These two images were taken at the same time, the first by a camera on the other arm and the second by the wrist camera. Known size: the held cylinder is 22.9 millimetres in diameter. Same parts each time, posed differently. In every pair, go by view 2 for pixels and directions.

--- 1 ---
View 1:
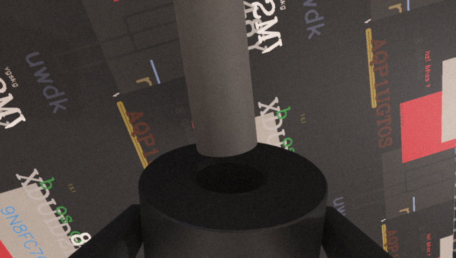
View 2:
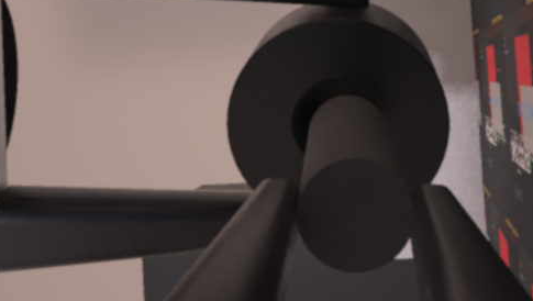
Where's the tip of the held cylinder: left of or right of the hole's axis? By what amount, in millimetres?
Right, 2.7 mm

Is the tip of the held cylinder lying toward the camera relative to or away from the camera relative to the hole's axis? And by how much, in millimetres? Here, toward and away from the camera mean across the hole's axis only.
Toward, 1.2 mm

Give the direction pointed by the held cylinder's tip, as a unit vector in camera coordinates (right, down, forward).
[-0.01, -0.10, 0.99]

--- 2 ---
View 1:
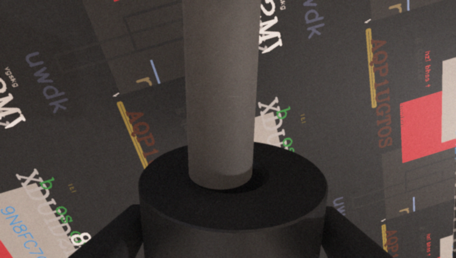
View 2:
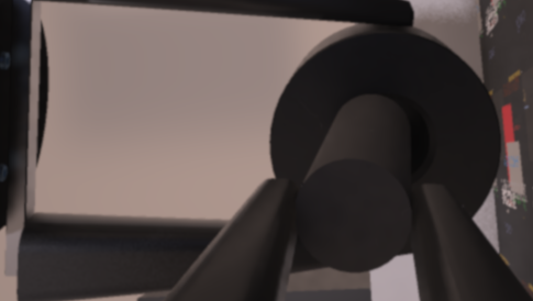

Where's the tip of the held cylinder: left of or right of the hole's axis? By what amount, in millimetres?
Left, 4.7 mm

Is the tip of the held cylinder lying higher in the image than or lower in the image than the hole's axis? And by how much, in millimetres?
Higher, 3.8 mm

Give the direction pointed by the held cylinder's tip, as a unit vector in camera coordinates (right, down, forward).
[0.10, -0.11, 0.99]

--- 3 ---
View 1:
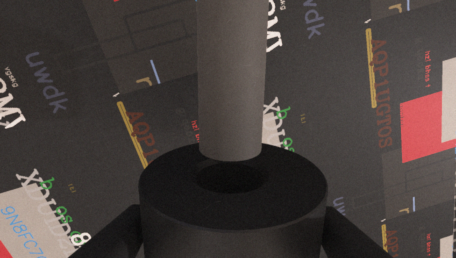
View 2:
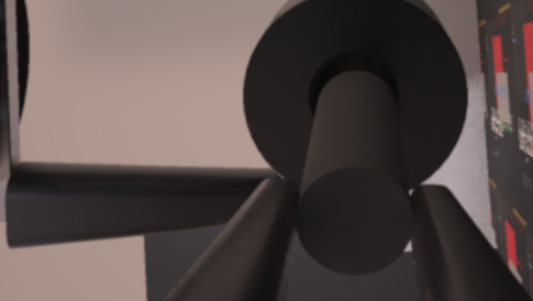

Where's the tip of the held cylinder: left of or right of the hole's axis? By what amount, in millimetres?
0.0 mm

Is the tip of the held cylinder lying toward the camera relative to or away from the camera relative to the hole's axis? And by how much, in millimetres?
0.0 mm

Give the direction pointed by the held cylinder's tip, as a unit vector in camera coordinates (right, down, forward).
[0.03, -0.23, 0.97]

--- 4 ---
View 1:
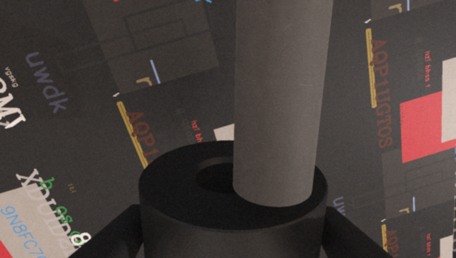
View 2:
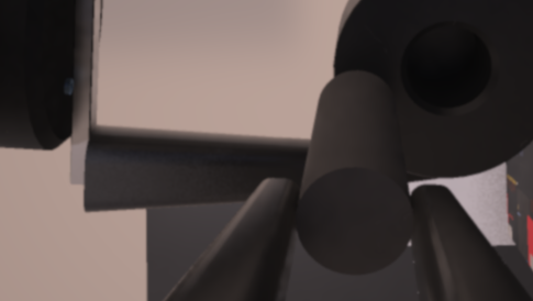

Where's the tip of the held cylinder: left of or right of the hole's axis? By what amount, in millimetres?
Left, 29.5 mm

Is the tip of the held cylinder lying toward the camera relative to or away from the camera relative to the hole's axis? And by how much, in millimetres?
Away, 2.8 mm

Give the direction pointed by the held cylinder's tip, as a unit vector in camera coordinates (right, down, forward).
[0.03, -0.23, 0.97]

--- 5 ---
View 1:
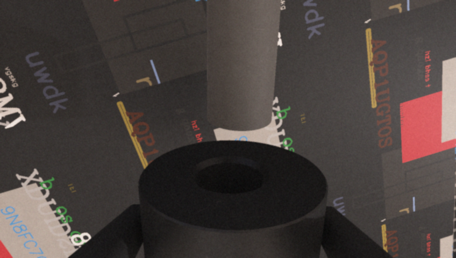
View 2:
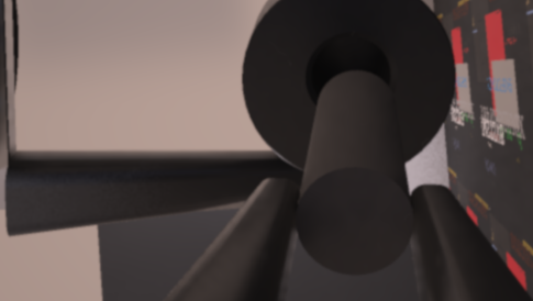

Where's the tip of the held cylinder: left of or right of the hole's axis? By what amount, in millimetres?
Left, 0.7 mm

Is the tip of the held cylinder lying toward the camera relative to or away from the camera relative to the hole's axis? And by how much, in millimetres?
Away, 3.1 mm

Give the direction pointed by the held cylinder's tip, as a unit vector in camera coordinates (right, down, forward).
[0.03, -0.23, 0.97]
